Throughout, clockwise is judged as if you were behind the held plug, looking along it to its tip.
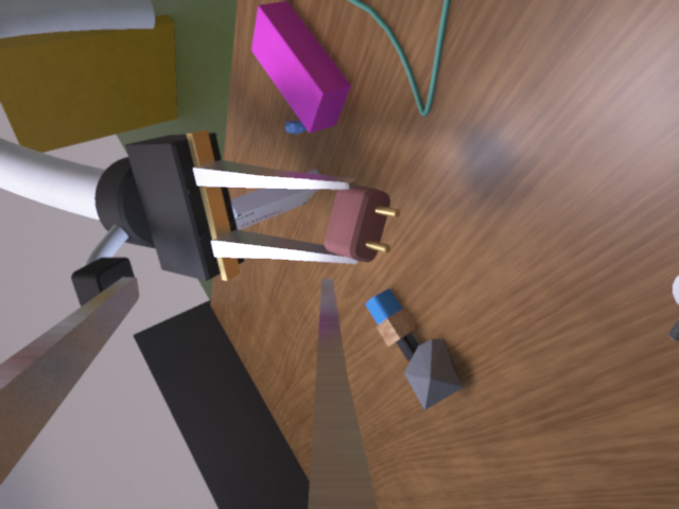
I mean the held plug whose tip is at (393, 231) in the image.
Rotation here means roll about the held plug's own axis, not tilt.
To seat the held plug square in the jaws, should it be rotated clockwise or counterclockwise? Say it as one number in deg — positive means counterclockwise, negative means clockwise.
-29
